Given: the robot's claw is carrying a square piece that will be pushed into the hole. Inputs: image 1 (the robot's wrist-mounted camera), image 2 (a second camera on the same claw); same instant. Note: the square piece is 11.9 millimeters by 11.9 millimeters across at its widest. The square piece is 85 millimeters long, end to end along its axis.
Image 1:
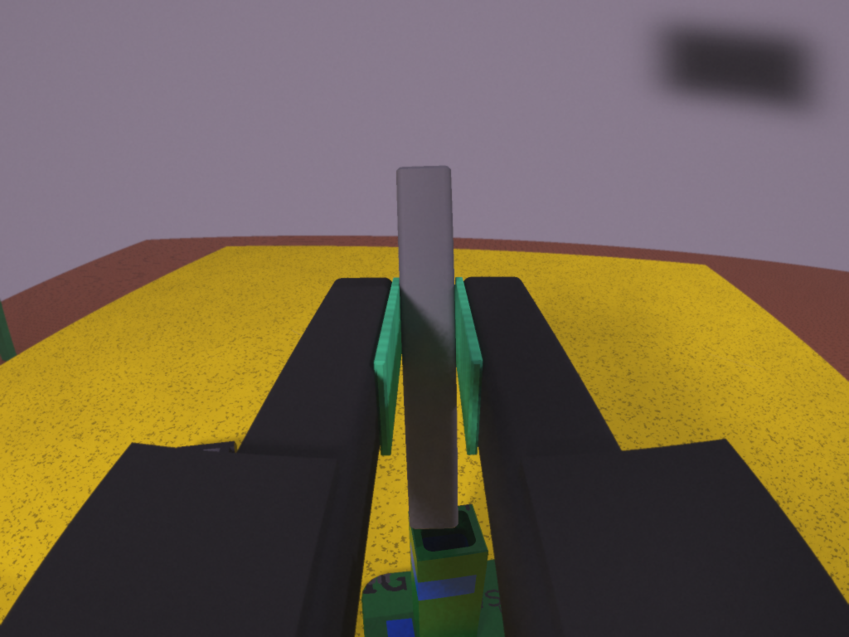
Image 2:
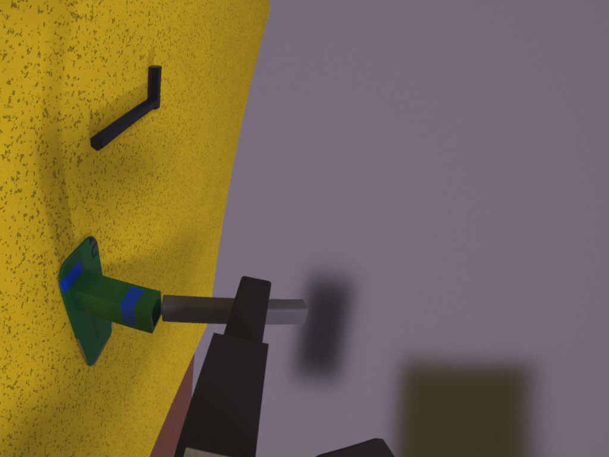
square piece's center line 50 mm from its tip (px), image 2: (248, 311)
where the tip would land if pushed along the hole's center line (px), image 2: (157, 306)
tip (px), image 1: (433, 518)

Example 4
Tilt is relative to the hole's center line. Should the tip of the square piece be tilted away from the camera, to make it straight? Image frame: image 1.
Yes
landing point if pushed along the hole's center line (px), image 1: (433, 526)
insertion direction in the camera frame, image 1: [0.01, 0.93, 0.37]

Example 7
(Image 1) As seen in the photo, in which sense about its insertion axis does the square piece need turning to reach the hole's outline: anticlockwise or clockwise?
anticlockwise

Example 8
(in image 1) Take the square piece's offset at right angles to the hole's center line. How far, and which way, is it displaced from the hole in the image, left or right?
3 mm left

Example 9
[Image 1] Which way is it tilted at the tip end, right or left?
right

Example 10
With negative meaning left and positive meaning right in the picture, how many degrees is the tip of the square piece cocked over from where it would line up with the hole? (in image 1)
1.7°

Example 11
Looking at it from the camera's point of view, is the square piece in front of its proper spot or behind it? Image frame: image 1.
behind
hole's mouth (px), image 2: (156, 312)
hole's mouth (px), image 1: (446, 530)
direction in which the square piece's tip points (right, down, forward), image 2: [-0.94, -0.07, -0.33]
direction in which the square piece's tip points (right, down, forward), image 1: [0.03, 0.99, 0.11]
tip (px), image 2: (162, 307)
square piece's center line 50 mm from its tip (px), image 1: (428, 323)
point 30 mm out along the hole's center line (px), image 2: (206, 324)
